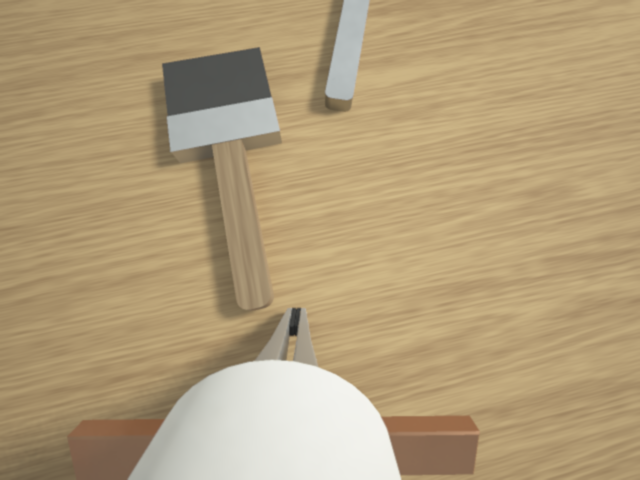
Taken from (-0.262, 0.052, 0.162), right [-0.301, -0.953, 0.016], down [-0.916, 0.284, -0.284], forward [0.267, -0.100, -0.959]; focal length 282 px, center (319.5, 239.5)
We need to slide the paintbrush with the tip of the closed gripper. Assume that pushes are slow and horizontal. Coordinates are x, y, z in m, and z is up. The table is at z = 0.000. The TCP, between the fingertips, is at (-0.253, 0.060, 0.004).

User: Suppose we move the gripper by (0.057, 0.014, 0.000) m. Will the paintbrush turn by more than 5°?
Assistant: Yes.

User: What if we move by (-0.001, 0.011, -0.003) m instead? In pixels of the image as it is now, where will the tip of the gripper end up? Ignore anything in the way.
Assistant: (278, 320)

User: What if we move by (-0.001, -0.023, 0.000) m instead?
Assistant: (337, 300)
